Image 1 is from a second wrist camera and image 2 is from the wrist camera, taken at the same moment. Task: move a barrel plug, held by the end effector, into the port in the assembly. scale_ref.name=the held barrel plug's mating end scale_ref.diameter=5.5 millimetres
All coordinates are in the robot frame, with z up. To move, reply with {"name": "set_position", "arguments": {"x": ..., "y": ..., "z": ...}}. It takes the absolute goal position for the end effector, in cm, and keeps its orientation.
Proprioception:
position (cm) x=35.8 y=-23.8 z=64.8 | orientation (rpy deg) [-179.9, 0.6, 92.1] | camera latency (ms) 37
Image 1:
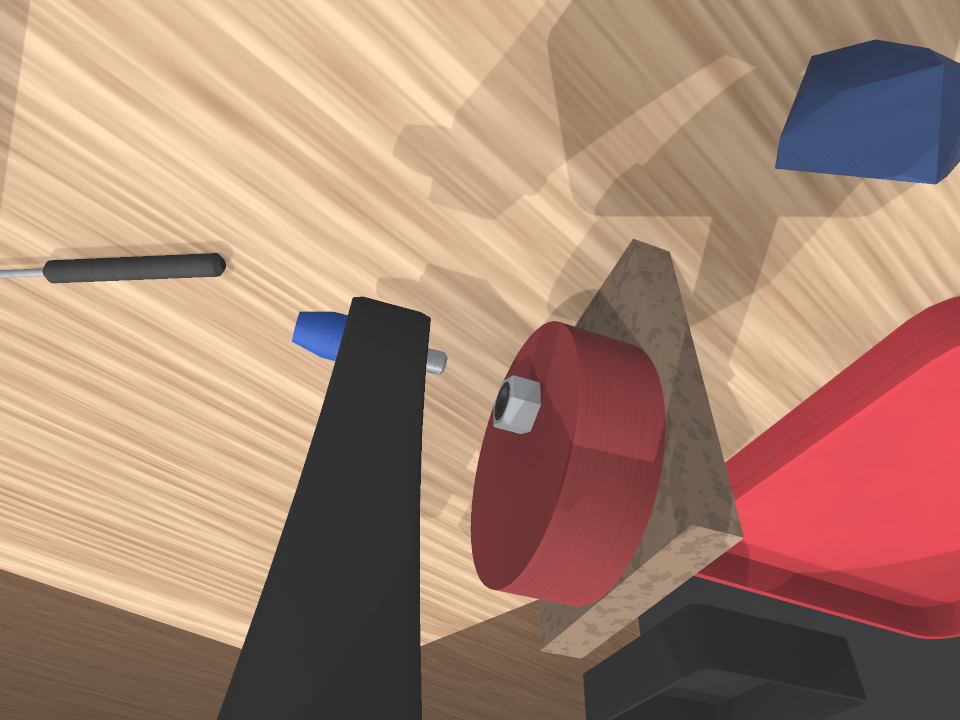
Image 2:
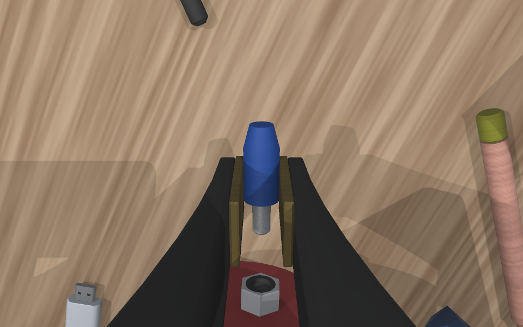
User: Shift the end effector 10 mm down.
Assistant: {"name": "set_position", "arguments": {"x": 35.8, "y": -23.8, "z": 63.8}}

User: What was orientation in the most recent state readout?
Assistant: [-179.9, 0.6, 92.1]
